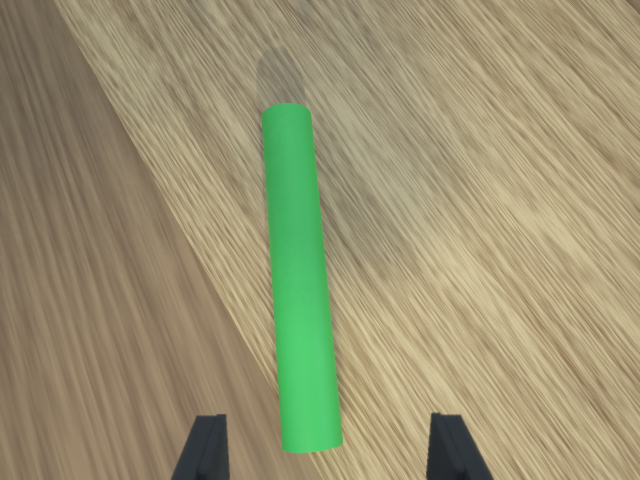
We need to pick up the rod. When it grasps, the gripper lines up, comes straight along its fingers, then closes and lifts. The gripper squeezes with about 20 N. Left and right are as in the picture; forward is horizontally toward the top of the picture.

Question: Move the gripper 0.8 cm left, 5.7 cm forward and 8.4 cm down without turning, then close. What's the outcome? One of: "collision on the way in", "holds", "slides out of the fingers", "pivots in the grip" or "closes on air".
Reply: slides out of the fingers

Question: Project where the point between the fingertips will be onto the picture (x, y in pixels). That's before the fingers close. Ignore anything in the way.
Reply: (305, 273)

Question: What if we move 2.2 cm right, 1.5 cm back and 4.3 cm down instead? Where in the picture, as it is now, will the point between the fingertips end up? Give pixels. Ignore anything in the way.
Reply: (390, 469)

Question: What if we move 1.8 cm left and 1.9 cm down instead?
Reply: (260, 431)
